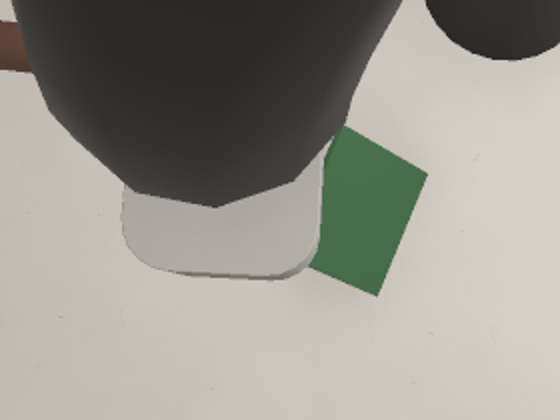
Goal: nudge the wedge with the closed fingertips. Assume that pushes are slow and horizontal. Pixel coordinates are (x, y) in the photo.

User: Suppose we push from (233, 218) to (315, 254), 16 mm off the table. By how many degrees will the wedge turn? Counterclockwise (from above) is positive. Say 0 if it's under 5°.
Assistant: 27

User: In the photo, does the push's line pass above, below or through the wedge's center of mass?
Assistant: Below it

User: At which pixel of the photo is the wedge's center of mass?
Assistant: (345, 207)
